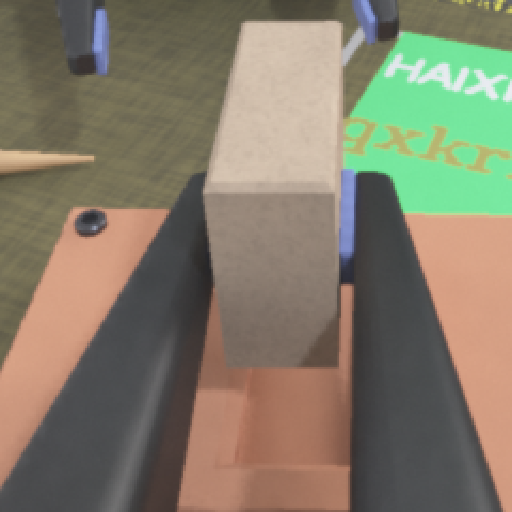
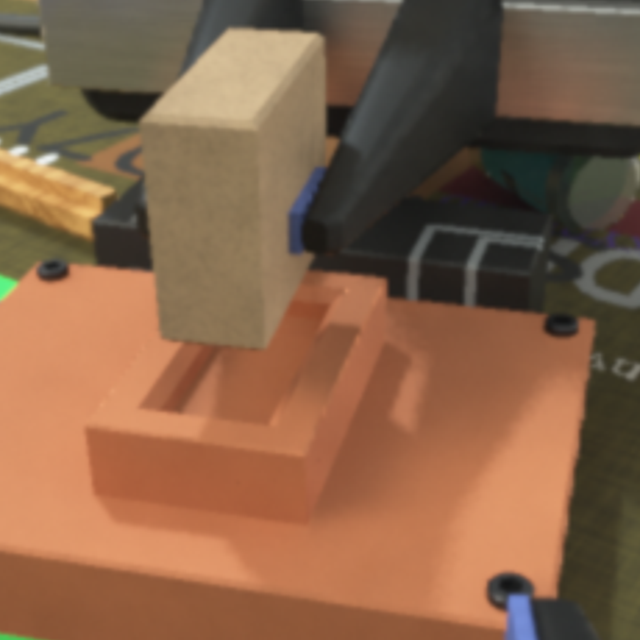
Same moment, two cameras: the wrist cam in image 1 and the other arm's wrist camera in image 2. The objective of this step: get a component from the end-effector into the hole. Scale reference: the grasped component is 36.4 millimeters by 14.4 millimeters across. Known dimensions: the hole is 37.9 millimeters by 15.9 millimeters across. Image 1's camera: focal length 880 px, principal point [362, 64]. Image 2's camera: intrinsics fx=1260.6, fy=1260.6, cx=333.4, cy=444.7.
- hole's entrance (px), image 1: [304, 338]
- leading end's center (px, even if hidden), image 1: [293, 267]
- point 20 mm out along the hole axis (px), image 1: [298, 241]
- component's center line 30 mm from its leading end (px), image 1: [282, 97]
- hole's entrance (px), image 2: [250, 344]
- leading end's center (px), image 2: [249, 286]
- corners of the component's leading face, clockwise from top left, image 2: [239, 231], [320, 238], [261, 351], [168, 341]
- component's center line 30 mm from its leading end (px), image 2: [239, 77]
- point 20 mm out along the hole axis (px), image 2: [244, 219]
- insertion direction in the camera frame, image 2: [0.00, 0.83, 0.56]
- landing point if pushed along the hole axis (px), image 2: [252, 356]
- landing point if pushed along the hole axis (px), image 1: [296, 319]
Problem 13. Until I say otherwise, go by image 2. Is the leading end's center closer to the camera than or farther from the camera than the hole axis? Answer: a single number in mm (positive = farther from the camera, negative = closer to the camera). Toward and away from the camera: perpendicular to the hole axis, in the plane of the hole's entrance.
-3.7
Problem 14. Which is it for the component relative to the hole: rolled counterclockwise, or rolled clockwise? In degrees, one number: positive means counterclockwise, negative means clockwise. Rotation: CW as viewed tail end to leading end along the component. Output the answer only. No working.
1
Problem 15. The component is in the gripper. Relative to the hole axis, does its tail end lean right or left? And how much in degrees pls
0°
